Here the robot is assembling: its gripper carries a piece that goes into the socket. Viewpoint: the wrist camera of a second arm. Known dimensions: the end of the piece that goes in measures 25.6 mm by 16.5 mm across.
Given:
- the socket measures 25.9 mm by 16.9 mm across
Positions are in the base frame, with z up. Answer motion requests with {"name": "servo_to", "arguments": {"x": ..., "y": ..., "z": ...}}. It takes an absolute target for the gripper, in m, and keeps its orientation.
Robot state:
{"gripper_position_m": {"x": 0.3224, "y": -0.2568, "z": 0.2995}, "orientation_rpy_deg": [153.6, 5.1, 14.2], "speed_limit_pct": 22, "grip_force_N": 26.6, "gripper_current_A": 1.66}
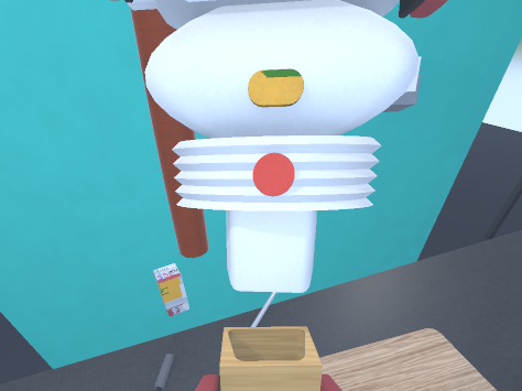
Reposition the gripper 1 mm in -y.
{"name": "servo_to", "arguments": {"x": 0.3224, "y": -0.2578, "z": 0.2995}}
